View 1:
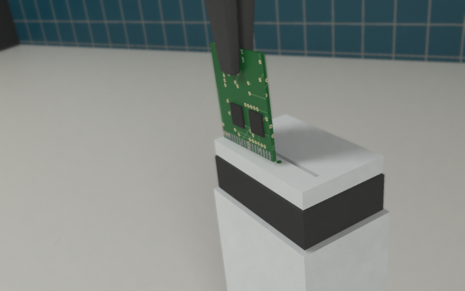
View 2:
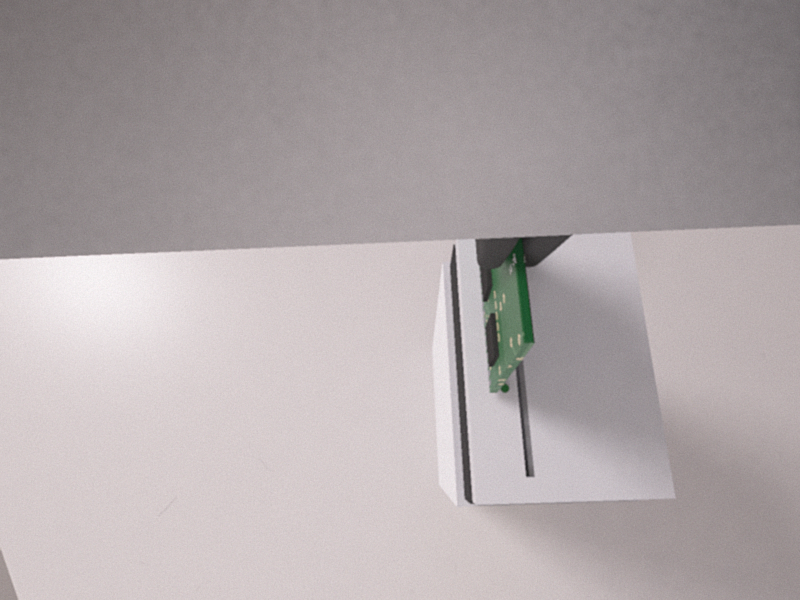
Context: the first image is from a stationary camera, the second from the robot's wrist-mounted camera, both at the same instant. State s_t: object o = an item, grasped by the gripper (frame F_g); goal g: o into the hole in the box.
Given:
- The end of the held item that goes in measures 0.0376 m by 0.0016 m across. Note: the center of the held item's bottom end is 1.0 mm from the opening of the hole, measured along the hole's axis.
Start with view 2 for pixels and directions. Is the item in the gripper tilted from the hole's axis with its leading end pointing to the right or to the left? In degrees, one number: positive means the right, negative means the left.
+1
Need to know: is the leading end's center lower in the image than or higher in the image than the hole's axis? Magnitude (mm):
higher, 17.4 mm
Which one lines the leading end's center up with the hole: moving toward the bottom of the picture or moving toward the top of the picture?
down
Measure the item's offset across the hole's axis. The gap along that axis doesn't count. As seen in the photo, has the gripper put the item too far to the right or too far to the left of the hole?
It has put it too far to the left.
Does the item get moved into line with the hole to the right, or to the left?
right
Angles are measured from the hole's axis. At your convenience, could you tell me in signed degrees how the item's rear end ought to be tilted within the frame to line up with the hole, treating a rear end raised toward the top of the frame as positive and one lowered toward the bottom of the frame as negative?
-2°
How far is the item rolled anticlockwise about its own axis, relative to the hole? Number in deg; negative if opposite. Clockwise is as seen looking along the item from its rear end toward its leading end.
0
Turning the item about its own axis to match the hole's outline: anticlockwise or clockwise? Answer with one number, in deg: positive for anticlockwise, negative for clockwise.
0
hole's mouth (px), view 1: (286, 159)
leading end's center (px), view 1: (248, 148)
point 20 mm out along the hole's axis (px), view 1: (283, 113)
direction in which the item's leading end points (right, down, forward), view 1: [0.13, 0.91, 0.40]
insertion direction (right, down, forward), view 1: [0.10, 0.90, 0.43]
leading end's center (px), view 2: (486, 311)
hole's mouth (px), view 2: (521, 387)
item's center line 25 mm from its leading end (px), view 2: (500, 270)
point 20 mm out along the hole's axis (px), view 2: (541, 373)
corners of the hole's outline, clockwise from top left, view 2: (509, 306), (517, 305), (534, 477), (525, 477)
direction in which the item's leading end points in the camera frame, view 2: [0.05, 0.33, 0.94]
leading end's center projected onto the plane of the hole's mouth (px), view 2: (485, 312)
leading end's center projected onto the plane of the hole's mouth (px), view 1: (248, 150)
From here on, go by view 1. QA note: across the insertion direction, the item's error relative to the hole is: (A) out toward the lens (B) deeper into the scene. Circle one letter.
B
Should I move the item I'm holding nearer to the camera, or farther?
I should move it nearer.
